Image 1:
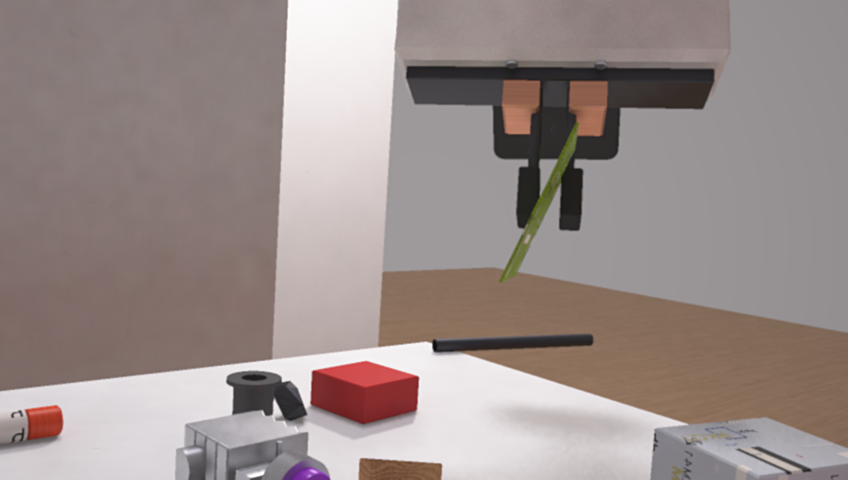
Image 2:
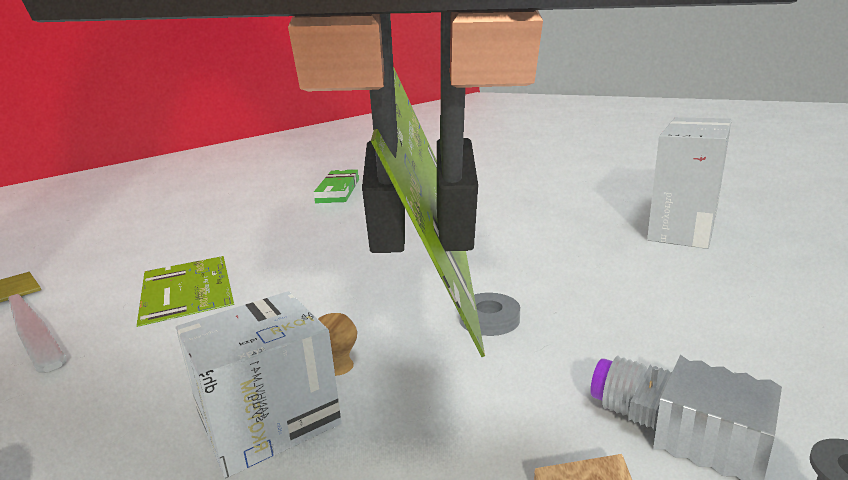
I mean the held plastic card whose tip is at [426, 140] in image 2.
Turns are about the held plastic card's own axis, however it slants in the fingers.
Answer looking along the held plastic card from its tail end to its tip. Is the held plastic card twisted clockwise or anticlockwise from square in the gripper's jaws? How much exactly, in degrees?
23 degrees anticlockwise
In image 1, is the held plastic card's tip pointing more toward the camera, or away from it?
Toward
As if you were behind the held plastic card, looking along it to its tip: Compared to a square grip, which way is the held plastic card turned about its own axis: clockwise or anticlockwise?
Anticlockwise
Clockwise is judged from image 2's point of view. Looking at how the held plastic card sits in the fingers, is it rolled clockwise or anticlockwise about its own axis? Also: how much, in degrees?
23 degrees anticlockwise
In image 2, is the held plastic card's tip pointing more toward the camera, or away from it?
Away
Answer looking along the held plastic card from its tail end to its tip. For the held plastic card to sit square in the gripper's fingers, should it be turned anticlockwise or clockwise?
Clockwise
